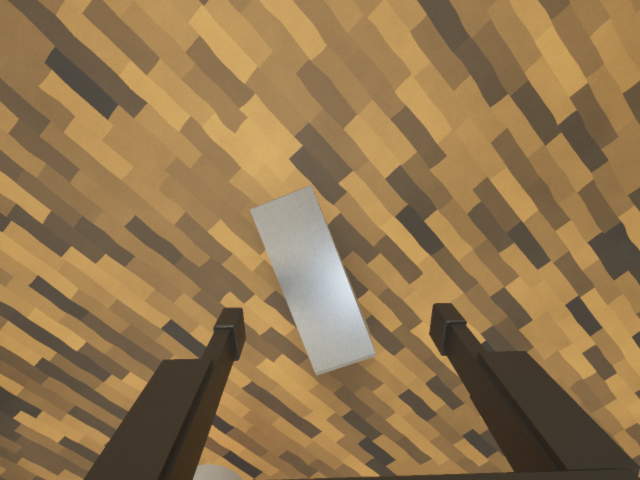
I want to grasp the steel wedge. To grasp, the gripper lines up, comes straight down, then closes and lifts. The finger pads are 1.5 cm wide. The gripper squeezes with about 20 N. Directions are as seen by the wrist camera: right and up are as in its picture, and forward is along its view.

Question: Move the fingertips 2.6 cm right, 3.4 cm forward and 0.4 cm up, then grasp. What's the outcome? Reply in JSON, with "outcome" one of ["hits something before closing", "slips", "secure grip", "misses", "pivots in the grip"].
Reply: {"outcome": "hits something before closing"}

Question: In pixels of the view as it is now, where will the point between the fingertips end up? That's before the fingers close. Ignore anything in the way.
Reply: [380, 298]

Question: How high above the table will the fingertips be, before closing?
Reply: 0.7 cm

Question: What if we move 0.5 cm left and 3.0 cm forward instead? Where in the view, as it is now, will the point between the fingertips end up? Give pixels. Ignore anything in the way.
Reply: [325, 306]

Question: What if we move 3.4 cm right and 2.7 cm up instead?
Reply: [411, 262]
